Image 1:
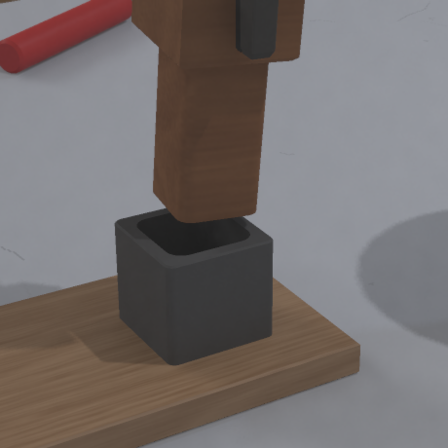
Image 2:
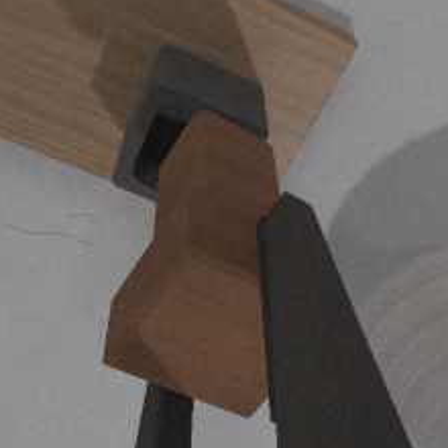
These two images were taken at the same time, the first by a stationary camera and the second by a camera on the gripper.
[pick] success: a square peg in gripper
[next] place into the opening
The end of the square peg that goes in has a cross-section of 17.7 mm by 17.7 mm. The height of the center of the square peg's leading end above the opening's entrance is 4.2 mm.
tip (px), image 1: (204, 200)
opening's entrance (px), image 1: (193, 229)
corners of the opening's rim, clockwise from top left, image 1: (130, 222), (210, 202), (256, 237), (174, 258)
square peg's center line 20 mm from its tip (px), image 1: (210, 110)
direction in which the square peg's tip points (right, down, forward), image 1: [-0.12, 0.86, 0.49]
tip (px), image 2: (215, 162)
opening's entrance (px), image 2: (188, 158)
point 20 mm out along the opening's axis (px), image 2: (183, 208)
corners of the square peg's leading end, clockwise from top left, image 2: (199, 105), (279, 148), (230, 214), (153, 176)
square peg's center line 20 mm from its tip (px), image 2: (217, 222)
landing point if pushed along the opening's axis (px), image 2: (216, 153)
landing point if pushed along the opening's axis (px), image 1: (204, 218)

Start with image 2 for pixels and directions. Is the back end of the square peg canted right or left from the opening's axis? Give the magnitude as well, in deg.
2° right

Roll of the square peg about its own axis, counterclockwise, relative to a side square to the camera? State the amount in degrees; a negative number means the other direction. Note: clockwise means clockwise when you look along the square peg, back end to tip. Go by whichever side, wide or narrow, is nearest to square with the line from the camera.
-32

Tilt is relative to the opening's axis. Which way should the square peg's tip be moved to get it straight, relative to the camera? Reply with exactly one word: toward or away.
away

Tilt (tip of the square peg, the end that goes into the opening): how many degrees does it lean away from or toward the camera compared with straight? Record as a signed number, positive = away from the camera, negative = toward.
-4°

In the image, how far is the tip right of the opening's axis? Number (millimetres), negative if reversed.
5

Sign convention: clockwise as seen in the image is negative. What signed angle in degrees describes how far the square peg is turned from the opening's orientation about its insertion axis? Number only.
-6

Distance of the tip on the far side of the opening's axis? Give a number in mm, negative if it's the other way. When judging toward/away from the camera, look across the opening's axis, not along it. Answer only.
-1

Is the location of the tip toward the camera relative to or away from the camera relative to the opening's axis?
toward
